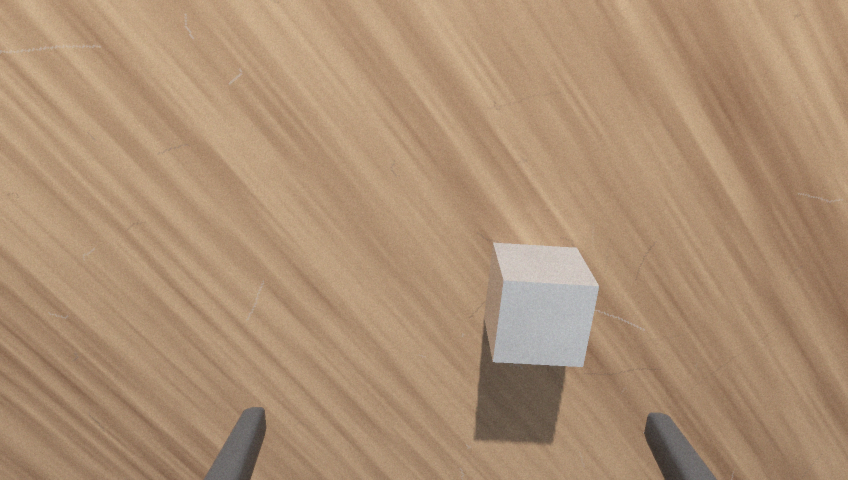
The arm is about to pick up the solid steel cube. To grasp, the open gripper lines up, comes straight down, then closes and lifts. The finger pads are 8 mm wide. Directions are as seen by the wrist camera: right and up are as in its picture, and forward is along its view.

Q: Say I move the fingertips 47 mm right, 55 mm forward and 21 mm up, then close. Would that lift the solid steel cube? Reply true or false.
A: true
